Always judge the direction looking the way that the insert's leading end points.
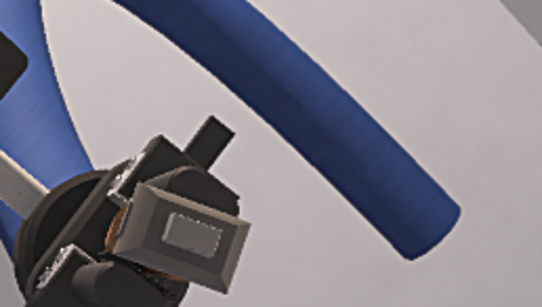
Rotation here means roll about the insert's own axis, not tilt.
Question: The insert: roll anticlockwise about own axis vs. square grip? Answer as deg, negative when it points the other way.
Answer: -18

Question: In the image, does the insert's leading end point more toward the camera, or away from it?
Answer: toward

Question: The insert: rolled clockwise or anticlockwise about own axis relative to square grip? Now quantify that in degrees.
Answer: 18° clockwise
